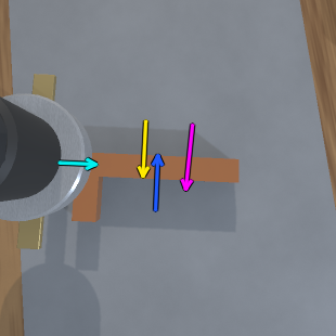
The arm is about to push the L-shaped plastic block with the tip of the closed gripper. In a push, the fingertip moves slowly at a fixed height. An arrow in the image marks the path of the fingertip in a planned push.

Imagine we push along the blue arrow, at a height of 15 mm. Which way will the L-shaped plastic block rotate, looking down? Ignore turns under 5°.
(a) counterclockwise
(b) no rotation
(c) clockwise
a
